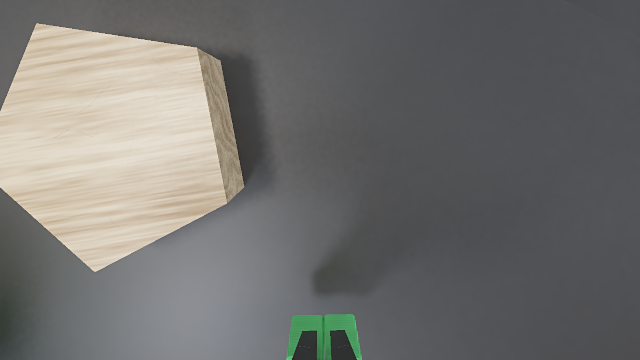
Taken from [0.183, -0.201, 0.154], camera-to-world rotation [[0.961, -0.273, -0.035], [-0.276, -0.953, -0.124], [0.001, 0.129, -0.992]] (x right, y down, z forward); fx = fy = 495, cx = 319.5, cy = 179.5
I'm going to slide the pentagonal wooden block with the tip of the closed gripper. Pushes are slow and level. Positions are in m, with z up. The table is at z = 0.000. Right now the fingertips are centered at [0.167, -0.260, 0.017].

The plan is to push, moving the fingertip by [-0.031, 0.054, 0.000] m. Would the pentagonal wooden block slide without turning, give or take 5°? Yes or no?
Yes

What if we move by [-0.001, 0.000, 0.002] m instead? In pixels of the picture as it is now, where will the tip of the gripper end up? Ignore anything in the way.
[321, 330]
